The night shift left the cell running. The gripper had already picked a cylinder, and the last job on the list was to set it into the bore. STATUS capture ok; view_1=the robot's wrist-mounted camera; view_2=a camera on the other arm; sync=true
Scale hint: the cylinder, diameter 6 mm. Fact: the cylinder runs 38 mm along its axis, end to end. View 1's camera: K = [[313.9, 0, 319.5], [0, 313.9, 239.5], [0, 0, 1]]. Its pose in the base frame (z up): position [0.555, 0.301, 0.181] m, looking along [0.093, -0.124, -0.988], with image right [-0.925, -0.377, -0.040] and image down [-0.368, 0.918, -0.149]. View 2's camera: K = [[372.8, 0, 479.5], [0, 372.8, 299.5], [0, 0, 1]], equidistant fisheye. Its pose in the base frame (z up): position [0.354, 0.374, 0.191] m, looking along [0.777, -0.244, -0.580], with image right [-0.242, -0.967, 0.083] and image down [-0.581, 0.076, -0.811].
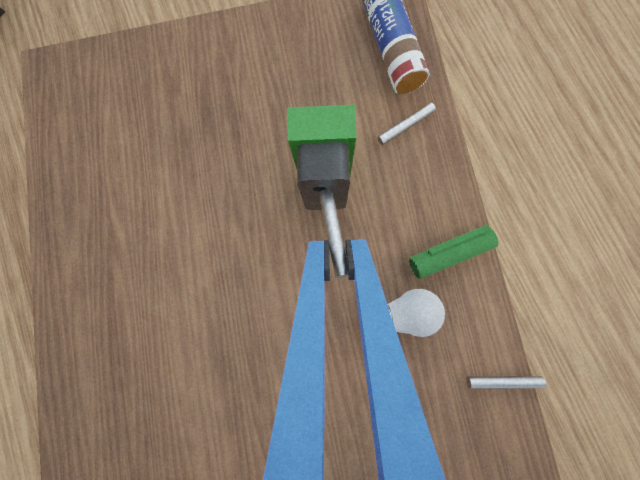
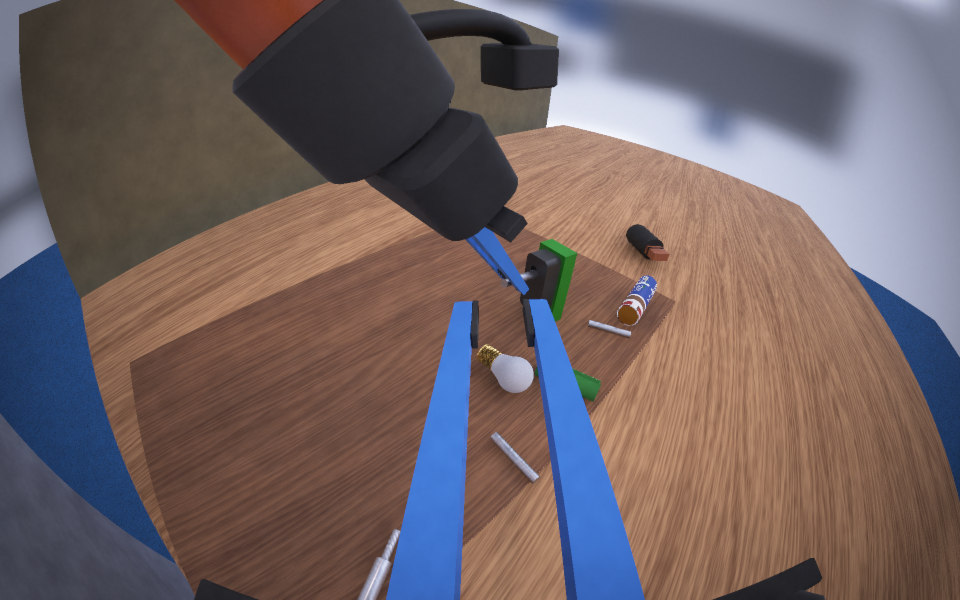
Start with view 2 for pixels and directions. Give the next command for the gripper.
Tilt the cylinder's rear end 13 deg farther from the camera, pivoting on its tip. Shift the cylinder 3 mm up in the image and 1 mm farther from the camera. Then push it straight in.
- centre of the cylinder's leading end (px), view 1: (325, 192)
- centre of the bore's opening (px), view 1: (319, 189)
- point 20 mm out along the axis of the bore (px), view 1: (320, 234)
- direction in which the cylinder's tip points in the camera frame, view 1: [-0.17, -0.93, 0.32]
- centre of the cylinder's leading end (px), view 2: (534, 273)
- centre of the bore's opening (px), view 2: (533, 269)
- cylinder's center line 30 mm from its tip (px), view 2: (511, 281)
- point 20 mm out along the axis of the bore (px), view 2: (514, 276)
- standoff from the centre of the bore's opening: 1 mm
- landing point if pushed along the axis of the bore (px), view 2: (535, 273)
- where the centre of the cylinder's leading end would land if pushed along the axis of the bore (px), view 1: (325, 190)
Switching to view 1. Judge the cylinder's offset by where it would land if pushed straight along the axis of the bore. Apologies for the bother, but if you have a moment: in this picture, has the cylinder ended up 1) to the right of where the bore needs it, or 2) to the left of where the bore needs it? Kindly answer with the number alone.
1
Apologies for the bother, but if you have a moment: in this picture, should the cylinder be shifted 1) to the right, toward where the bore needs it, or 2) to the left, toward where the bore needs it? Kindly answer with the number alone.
2
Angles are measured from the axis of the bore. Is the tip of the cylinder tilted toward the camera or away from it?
away
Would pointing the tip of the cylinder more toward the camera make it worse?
No
